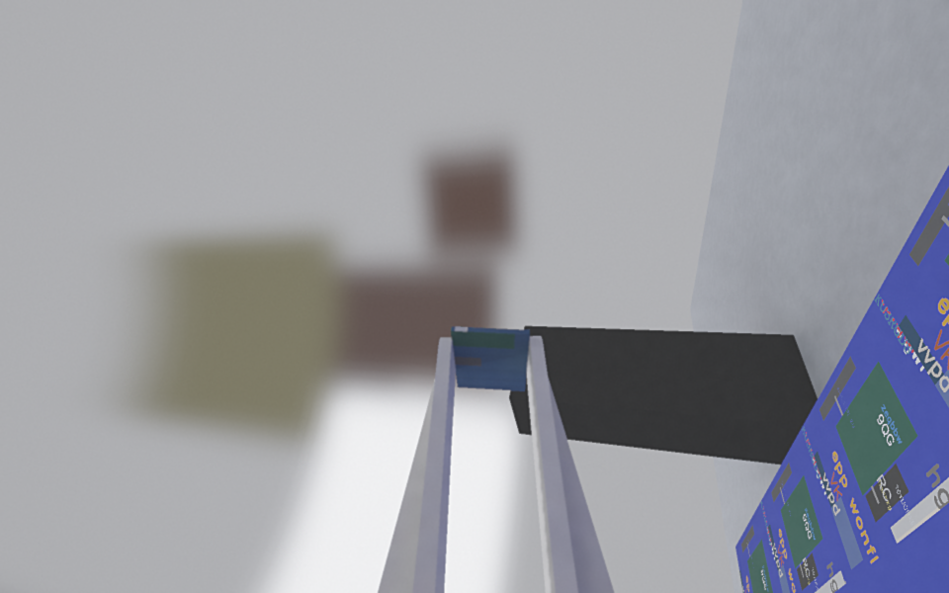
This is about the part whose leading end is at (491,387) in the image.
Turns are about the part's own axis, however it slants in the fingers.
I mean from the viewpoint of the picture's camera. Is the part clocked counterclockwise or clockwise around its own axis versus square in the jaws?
clockwise
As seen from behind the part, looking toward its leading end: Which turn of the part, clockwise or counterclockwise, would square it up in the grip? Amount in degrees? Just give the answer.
counterclockwise, 4 degrees
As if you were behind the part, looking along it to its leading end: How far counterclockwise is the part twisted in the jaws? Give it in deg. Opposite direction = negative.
-4
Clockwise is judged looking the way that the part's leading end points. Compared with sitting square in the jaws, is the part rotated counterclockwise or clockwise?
clockwise
